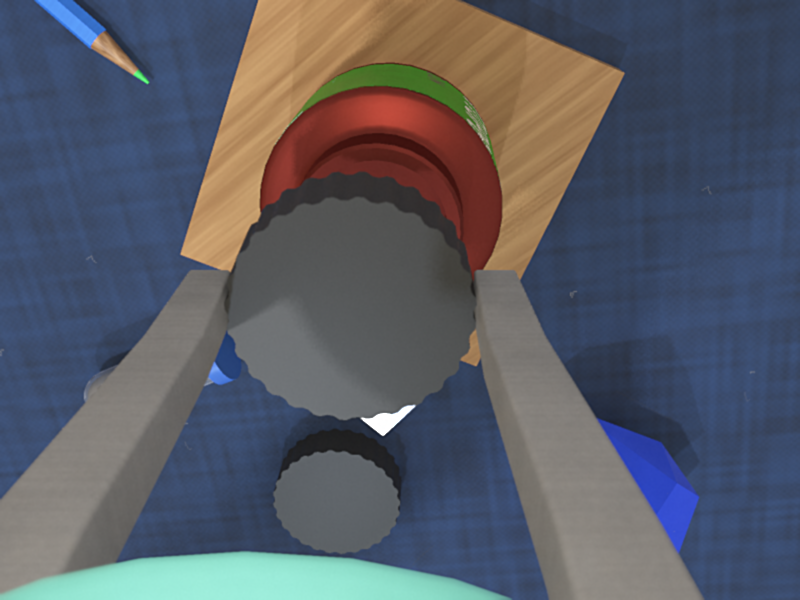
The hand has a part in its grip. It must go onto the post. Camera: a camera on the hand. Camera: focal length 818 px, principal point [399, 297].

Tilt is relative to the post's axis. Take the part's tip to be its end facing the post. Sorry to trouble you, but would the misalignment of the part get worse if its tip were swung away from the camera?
No
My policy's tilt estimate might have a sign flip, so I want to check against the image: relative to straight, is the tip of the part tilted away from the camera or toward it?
The tip is tilted toward the camera.
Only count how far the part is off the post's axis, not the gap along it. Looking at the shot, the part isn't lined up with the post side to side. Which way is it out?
Left
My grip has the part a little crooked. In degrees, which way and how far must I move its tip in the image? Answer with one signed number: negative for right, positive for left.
-3°
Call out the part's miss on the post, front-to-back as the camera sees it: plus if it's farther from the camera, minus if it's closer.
-3 mm
